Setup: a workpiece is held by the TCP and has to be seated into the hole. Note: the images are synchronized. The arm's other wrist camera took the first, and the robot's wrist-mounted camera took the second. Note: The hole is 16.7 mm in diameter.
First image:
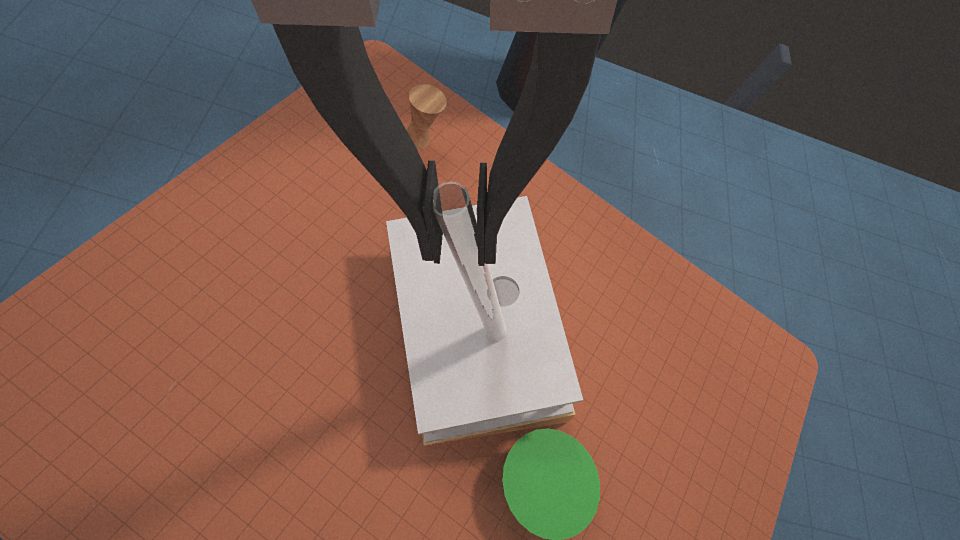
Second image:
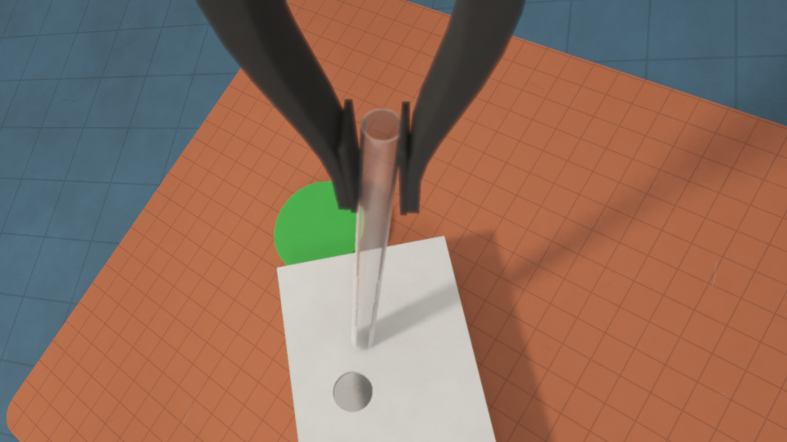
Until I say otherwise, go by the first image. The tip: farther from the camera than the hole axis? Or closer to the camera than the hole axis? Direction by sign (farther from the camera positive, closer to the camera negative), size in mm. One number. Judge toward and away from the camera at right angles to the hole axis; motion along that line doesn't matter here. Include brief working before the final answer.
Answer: Tip at x=496, y=331, hole at x=503, y=291
Gap along the axis ≈ 0.8 mm
Pushed straight in, it lands at x=496, y=331
Its miss has a component of 41.1 px closer to the camera
Scale that way ≈ 1.87 px/mm
Offset = 41.1 / 1.87 = 22.0 mm
So: -22.0

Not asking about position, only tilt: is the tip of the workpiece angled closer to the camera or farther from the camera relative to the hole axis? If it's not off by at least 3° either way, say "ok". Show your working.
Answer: If it were straight, the workpiece would be seen about 18° from end-on
It's seen about 13° from end-on
Its back end leans 18 - 13 = 5° closer to the camera, so its tip points farther from the camera
So: Farther

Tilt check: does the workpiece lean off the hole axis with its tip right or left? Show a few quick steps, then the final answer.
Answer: Tip at x=496, y=331
50 mm back along its center line: x=487, y=304
If it were straight, that would be at x=498, y=293
The difference has a component of 10.7 px left
At about 2.44 px/mm, that's 10.7 / 2.44 = 4.4 mm
Its back end leans asin(4.4 / 50) = 5° that way, so its tip points right
So: Right

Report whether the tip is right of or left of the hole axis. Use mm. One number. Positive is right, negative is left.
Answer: -1.9
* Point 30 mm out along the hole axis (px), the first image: x=504, y=266
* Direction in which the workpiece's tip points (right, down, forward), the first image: [0.12, 0.32, 0.94]
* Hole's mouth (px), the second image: x=352, y=391
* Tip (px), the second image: x=362, y=339
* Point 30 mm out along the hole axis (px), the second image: x=346, y=378
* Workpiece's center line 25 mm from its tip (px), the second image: x=364, y=319
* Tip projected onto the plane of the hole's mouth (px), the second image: x=362, y=340

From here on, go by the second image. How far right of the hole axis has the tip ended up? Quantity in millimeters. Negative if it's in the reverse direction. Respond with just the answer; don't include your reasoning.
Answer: 3.7
